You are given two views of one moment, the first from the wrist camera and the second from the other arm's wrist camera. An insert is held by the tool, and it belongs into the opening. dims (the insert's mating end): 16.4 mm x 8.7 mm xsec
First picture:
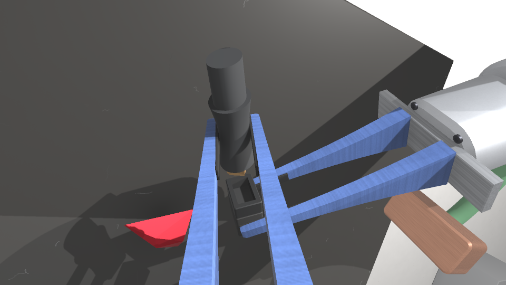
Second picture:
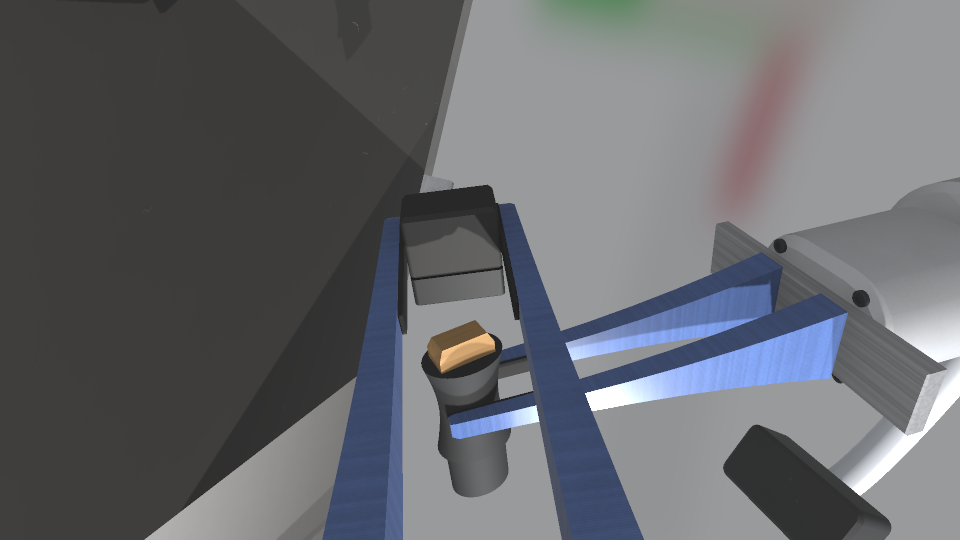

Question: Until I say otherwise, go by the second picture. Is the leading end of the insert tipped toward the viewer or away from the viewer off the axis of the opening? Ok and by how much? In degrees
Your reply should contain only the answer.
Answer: toward, 0.4 degrees
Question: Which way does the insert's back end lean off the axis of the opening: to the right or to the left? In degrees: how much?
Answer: 0.0 degrees
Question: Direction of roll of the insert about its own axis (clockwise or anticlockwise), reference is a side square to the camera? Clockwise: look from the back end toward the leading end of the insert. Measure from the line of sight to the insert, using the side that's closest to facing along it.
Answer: clockwise
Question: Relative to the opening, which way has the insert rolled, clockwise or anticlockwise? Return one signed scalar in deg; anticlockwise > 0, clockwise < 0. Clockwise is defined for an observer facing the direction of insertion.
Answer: -23.1
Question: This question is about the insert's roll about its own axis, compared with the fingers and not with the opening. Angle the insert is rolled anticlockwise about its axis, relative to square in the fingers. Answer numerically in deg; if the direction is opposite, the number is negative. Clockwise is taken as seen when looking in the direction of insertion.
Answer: -12.7
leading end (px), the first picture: [239, 165]
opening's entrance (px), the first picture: [242, 189]
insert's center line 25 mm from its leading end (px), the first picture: [233, 125]
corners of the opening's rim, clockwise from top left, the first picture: [230, 181], [247, 176], [255, 199], [238, 204]
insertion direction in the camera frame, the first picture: [0.07, 0.78, 0.63]
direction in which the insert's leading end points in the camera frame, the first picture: [0.08, 0.77, 0.63]
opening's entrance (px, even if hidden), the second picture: [459, 285]
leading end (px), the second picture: [459, 334]
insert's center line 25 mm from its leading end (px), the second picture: [469, 402]
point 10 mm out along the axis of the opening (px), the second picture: [463, 316]
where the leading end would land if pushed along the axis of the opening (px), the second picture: [451, 286]
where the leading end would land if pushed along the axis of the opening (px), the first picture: [242, 187]
